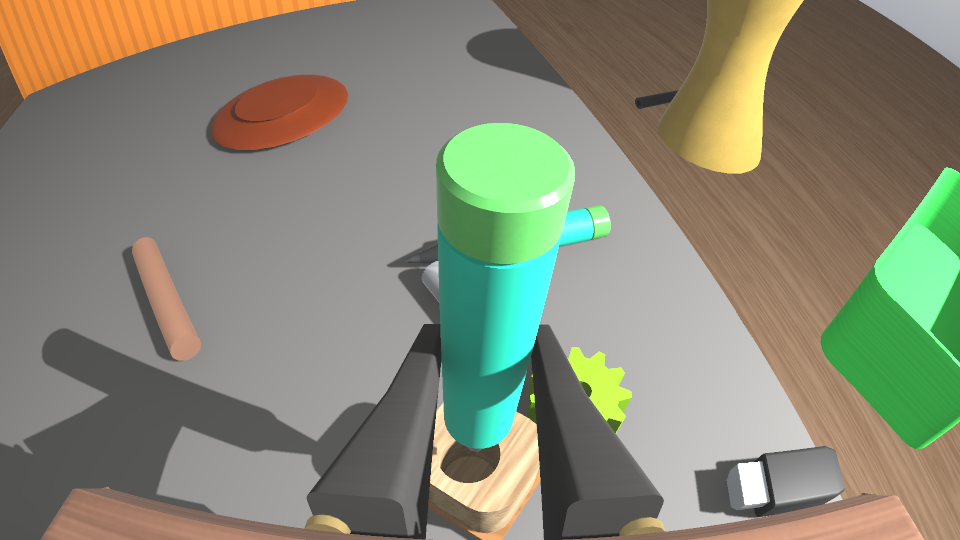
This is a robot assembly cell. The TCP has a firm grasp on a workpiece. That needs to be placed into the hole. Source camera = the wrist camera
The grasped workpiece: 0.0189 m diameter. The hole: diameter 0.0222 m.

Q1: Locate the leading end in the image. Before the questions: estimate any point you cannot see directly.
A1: [474, 450]

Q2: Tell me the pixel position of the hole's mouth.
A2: [468, 453]

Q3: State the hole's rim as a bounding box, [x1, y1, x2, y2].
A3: [436, 424, 500, 483]

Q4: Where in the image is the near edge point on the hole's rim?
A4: [469, 483]

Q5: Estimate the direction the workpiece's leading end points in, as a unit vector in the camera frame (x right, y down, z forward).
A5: [-0.05, 0.63, 0.78]

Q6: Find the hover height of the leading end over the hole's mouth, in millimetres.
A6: 9.7

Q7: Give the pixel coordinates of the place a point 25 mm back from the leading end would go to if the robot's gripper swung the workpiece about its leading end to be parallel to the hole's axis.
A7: [473, 419]

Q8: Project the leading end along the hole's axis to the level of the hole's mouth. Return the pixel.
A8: [474, 460]

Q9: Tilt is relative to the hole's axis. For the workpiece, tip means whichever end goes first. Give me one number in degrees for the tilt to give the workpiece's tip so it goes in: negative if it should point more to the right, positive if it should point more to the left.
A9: -2°

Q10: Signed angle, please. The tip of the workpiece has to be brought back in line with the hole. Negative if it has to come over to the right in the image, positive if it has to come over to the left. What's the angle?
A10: -2°

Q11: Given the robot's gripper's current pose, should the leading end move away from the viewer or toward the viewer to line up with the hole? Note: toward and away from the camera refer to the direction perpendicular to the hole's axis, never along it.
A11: away

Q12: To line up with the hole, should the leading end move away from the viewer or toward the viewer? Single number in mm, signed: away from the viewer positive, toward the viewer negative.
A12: 2.8

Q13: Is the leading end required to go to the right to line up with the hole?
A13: no

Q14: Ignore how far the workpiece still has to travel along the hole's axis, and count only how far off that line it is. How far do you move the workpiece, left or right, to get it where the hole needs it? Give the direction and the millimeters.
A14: 2.2 mm left

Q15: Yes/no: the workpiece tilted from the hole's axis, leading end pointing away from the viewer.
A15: yes

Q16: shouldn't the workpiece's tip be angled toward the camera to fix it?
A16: yes
